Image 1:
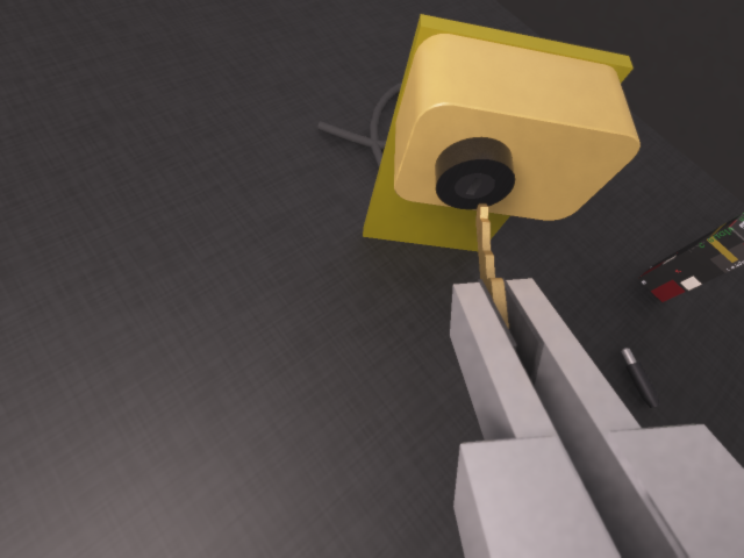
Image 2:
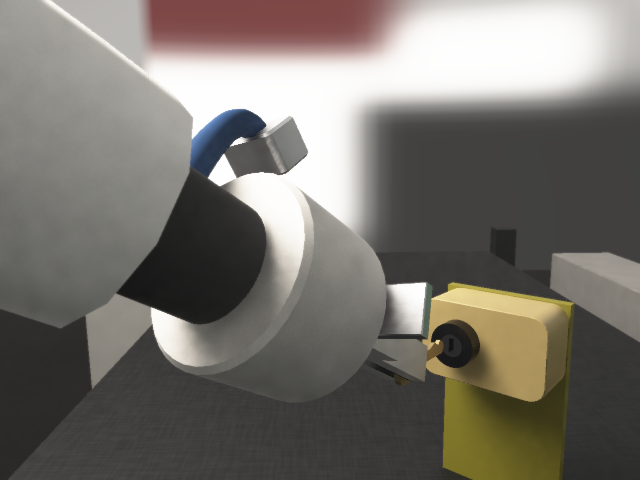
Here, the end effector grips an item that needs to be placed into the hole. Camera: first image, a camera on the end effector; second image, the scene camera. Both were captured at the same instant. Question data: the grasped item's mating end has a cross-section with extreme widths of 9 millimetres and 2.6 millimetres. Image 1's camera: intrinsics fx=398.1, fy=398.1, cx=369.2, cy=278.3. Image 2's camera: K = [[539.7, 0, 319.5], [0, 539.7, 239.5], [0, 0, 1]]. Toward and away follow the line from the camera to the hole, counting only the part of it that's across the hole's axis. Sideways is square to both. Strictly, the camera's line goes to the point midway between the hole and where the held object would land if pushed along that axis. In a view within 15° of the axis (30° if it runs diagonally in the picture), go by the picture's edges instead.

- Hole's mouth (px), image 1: (474, 186)
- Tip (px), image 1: (481, 206)
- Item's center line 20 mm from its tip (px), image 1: (485, 254)
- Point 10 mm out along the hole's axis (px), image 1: (476, 207)
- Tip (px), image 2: (441, 344)
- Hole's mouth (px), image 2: (451, 345)
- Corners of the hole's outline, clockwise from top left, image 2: (449, 338), (453, 339), (453, 353), (448, 352)
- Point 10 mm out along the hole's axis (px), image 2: (443, 350)
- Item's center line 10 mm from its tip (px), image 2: (433, 348)
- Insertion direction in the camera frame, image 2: [0.66, -0.13, 0.74]
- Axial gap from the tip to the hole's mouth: 12.8 mm
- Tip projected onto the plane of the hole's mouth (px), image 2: (451, 338)
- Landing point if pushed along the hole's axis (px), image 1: (479, 178)

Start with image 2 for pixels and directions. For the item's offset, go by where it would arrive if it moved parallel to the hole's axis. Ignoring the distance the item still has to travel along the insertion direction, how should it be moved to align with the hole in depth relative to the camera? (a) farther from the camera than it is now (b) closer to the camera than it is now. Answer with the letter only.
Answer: a

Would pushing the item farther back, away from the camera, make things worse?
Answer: No

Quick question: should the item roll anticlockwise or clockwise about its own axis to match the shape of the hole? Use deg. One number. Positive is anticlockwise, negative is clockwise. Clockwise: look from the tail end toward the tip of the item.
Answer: -10

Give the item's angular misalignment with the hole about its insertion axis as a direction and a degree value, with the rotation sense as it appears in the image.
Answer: anticlockwise 10 deg

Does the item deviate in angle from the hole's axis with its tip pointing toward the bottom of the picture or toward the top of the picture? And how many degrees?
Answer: 0 deg

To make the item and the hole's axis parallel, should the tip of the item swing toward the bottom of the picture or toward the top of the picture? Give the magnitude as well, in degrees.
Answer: 0 deg
